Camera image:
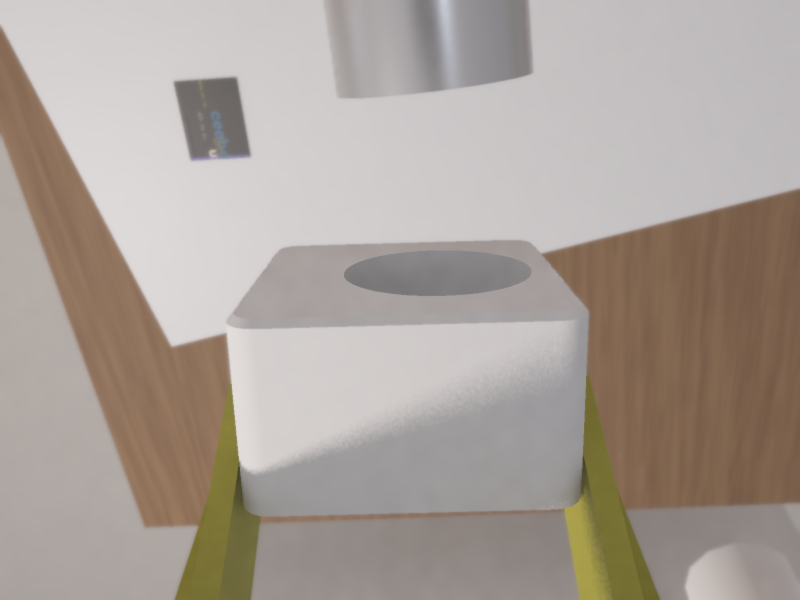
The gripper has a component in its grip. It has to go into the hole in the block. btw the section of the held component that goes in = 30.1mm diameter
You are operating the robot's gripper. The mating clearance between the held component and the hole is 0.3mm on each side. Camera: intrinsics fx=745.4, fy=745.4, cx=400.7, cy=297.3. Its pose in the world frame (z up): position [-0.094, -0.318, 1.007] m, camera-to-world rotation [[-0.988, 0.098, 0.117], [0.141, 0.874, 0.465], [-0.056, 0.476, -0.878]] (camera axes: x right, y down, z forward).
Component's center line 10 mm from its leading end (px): [426, 14]

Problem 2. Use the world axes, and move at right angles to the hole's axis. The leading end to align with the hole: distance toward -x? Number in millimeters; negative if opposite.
0.0

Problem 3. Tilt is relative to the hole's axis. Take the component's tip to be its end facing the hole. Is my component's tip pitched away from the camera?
Yes.

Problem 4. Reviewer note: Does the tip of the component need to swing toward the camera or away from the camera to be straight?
The tip needs to swing 4° toward the camera.
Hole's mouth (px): [437, 270]
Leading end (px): [434, 83]

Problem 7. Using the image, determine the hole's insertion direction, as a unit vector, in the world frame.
[0.10, 0.97, 0.21]

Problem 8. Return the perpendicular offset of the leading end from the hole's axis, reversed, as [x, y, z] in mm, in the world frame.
[0.0, 0.0, -0.2]
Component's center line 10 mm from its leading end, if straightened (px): [433, 14]

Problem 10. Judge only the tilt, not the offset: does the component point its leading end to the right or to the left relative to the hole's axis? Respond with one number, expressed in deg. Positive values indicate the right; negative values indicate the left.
5
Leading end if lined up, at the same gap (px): [434, 83]

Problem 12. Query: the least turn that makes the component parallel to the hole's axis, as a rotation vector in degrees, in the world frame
[4, 1, -5]
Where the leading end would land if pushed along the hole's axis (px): [436, 270]
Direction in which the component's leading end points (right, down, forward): [0.12, 0.93, 0.33]

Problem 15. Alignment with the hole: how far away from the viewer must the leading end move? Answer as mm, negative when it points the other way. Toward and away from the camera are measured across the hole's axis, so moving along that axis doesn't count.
0.2
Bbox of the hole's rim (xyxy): [343, 250, 531, 296]
